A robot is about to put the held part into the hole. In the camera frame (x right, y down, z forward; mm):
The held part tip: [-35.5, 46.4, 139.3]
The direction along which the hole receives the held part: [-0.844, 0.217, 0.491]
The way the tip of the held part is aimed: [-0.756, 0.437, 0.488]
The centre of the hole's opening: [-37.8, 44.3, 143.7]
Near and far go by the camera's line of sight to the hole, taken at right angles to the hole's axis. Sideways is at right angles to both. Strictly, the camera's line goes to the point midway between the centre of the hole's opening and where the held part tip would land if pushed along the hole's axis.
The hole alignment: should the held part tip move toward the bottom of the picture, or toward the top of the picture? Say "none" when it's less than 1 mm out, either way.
up

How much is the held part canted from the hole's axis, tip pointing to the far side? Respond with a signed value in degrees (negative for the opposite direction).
5

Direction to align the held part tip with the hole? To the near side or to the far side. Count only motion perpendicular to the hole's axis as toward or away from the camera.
far side

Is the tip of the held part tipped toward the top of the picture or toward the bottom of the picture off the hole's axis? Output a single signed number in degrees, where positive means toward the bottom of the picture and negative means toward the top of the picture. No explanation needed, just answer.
13
